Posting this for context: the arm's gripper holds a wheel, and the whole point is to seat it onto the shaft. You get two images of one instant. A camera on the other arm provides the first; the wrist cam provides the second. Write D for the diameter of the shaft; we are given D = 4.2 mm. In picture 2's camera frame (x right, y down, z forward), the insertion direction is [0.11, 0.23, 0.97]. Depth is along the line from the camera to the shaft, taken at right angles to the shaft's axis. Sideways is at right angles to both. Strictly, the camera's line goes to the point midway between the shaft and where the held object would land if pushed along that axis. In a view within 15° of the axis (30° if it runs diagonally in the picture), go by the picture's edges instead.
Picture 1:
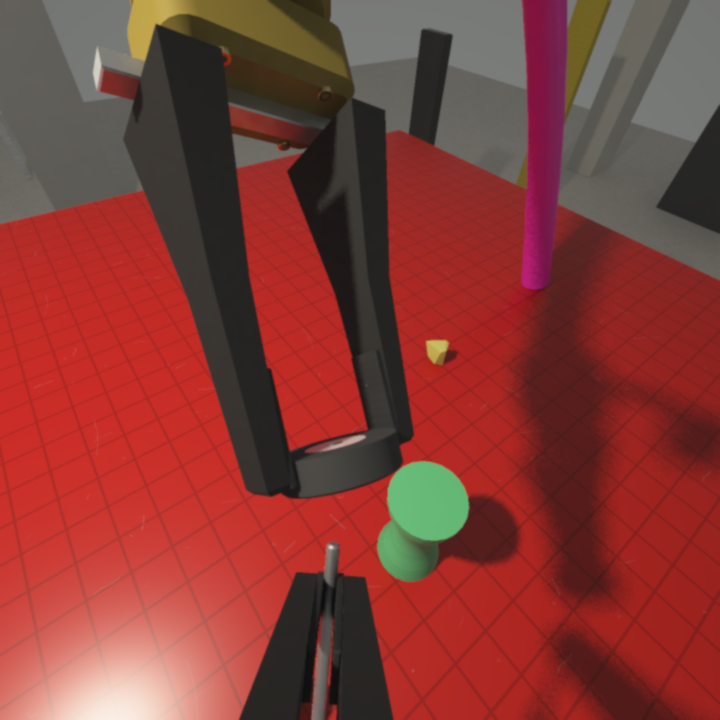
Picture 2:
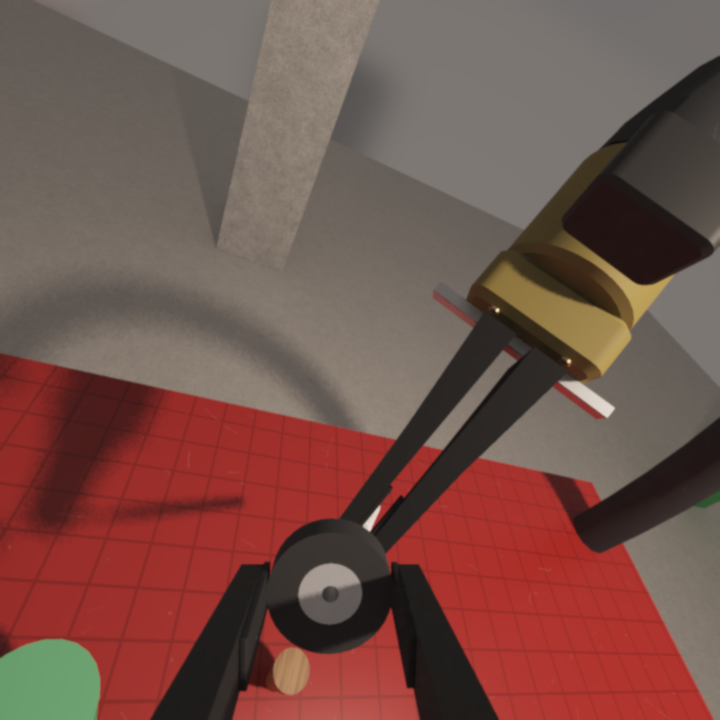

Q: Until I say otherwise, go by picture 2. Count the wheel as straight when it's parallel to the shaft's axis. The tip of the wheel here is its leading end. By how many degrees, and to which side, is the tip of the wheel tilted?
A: 17° to the left
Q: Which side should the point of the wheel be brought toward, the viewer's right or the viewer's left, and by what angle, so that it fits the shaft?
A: The viewer's right, 17°
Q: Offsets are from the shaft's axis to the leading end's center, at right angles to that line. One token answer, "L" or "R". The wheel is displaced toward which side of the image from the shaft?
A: L
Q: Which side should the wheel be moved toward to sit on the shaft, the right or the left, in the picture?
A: right
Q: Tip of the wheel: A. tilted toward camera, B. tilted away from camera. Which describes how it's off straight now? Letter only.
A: A
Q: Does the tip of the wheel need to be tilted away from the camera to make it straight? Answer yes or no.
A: yes
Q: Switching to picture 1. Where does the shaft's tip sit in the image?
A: (333, 543)
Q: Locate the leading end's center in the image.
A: (343, 476)
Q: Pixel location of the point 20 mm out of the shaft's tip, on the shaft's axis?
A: (339, 479)
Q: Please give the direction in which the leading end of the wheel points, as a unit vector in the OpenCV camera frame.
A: [0.23, 0.97, -0.06]
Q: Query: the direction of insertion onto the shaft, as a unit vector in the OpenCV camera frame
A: [-0.09, 0.99, 0.06]
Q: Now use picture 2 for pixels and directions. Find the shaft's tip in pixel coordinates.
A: (344, 558)
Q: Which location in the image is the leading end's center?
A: (330, 573)
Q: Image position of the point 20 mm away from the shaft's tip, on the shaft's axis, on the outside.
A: (335, 573)
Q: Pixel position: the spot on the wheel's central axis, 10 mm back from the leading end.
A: (330, 593)
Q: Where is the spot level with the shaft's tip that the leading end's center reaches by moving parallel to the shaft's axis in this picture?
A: (340, 558)
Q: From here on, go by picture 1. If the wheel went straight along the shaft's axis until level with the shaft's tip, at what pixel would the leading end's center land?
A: (337, 542)
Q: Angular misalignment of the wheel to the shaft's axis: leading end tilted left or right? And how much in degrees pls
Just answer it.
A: 18 deg right
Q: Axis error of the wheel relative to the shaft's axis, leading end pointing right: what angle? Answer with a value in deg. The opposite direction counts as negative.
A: 18
